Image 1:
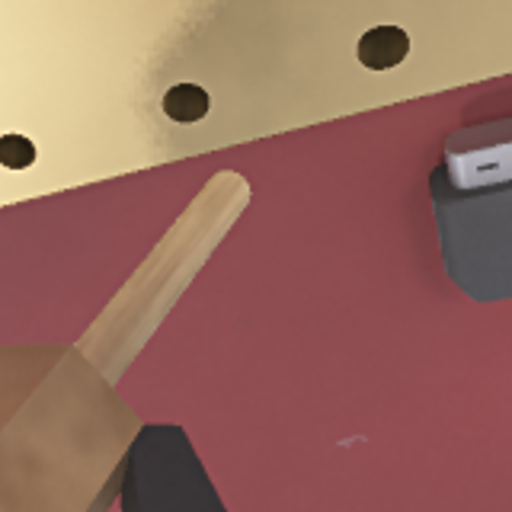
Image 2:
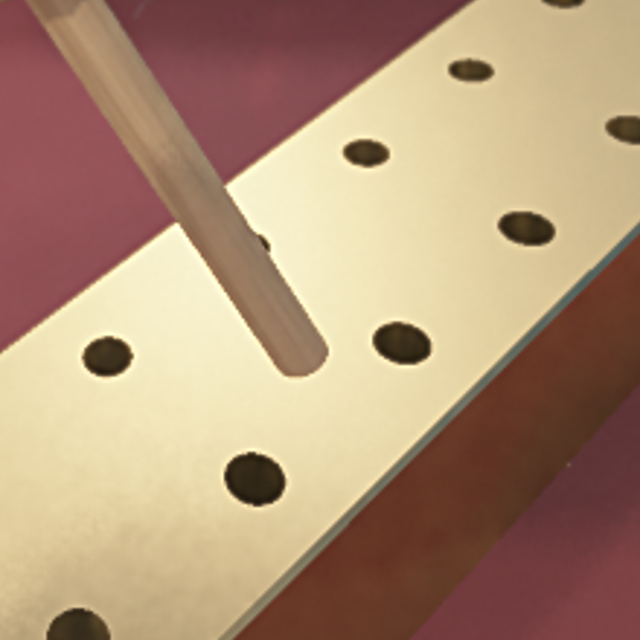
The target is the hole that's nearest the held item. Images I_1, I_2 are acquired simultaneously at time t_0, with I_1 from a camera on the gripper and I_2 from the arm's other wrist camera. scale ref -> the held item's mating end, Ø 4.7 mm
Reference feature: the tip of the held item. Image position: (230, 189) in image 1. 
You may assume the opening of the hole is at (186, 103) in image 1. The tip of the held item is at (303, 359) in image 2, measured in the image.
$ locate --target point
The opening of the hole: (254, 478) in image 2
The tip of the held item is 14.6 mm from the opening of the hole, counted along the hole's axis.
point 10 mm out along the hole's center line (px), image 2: (247, 409)
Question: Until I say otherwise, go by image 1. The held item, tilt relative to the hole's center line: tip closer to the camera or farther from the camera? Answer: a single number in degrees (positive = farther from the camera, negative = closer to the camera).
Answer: 14
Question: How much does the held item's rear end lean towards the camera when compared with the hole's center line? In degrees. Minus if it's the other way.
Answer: 14
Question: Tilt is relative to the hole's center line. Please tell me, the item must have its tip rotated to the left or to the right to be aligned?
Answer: To the left.
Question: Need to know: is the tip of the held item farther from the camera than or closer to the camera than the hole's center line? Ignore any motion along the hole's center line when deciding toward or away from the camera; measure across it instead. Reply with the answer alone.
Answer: farther
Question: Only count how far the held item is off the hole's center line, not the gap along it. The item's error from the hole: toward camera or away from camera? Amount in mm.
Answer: Away from camera, 0.8 mm.
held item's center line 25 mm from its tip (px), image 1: (143, 302)
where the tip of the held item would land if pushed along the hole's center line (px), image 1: (231, 109)
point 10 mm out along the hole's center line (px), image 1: (182, 156)
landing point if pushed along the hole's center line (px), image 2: (310, 464)
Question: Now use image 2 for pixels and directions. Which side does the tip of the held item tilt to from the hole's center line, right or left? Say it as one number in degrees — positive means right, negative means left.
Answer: 22
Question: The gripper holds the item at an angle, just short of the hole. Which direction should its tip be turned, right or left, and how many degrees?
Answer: Left, 22 degrees
